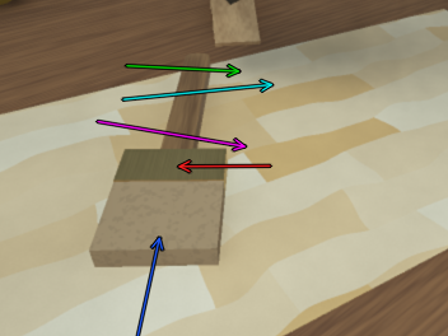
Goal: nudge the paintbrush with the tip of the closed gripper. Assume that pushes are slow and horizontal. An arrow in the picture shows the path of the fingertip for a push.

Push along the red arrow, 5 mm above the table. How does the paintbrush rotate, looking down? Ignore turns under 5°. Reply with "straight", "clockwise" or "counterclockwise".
clockwise
